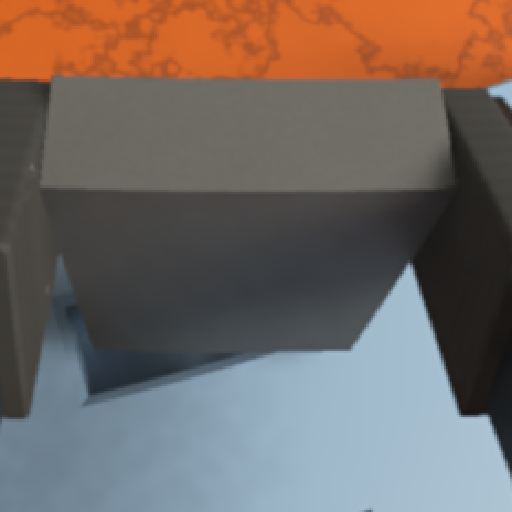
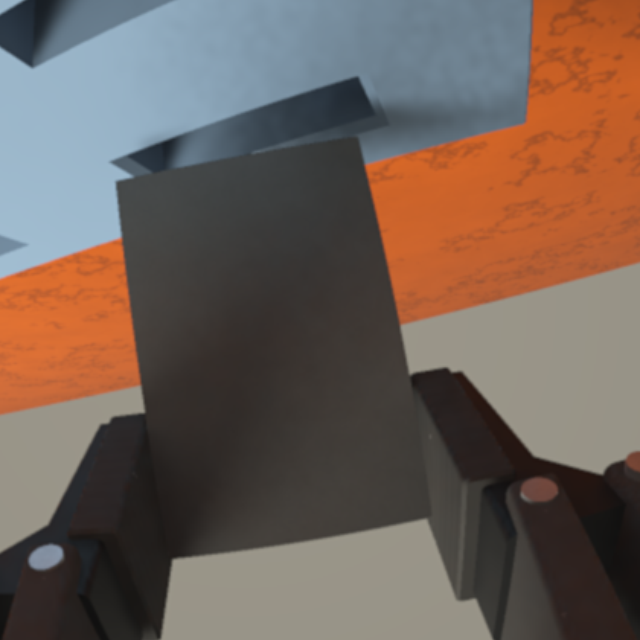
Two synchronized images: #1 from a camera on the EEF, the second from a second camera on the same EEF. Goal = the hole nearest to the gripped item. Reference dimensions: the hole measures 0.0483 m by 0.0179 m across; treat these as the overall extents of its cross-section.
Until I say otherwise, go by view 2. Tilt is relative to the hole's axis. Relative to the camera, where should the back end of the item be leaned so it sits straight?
Toward the camera

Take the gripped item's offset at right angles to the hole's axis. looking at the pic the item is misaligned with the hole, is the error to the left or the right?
to the left

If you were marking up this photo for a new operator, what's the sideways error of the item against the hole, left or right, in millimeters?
Left, 3.2 mm

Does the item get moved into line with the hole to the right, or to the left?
right

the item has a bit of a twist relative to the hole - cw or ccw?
cw

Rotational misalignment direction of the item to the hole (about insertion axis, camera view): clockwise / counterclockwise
clockwise

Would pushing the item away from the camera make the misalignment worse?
No

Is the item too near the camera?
Yes
